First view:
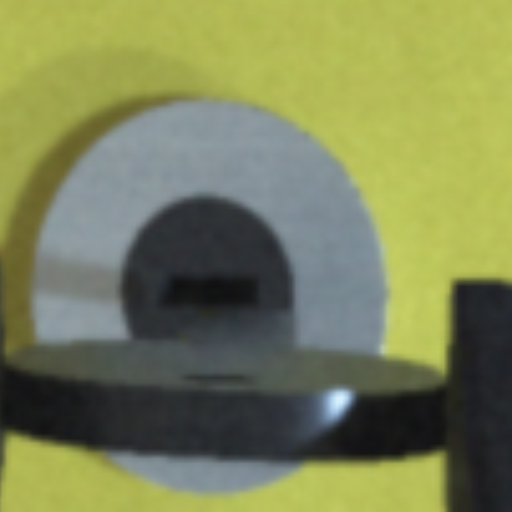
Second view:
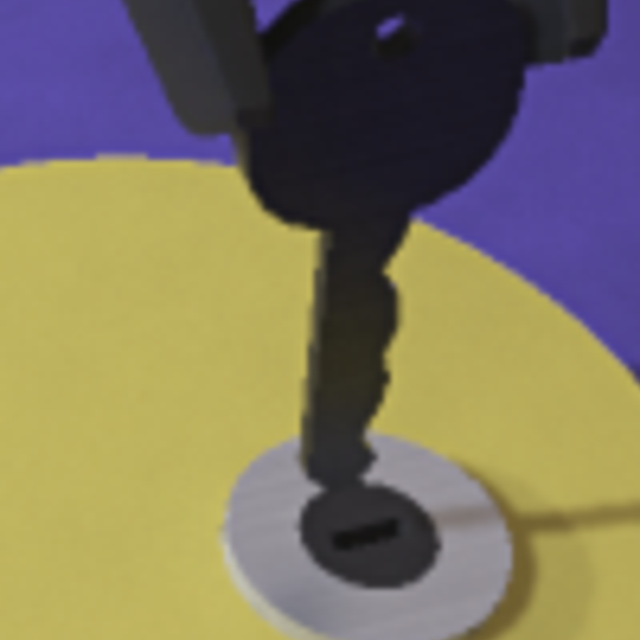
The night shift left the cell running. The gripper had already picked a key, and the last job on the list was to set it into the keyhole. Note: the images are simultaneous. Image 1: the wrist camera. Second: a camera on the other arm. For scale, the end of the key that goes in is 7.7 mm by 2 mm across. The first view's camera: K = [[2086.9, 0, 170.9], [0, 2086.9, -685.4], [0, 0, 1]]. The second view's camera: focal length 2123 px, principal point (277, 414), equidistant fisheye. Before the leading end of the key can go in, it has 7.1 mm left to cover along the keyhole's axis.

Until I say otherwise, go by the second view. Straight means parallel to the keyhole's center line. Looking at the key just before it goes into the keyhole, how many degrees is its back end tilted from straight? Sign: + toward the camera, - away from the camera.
+5°

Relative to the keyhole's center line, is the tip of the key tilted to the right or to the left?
right

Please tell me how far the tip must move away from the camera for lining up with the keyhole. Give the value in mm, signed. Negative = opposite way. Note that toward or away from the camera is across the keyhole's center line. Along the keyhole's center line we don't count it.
1.3

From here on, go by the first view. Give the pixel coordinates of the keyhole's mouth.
(206, 291)

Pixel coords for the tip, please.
(245, 322)

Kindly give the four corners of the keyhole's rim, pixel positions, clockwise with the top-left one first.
(156, 274), (257, 275), (258, 308), (156, 306)

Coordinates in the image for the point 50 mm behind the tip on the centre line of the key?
(221, 405)

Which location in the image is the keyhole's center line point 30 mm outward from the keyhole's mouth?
(129, 330)

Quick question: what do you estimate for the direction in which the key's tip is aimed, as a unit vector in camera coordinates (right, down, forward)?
[0.06, 0.36, 0.93]

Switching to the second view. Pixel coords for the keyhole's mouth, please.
(369, 534)

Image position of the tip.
(339, 481)

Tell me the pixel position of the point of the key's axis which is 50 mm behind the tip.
(385, 54)

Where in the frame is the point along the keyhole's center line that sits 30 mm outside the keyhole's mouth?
(436, 300)

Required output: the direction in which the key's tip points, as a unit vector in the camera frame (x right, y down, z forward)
[-0.05, 0.67, 0.74]

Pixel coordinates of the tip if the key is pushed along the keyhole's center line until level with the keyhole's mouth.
(325, 532)

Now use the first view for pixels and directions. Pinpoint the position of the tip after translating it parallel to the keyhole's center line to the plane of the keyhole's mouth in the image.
(258, 313)
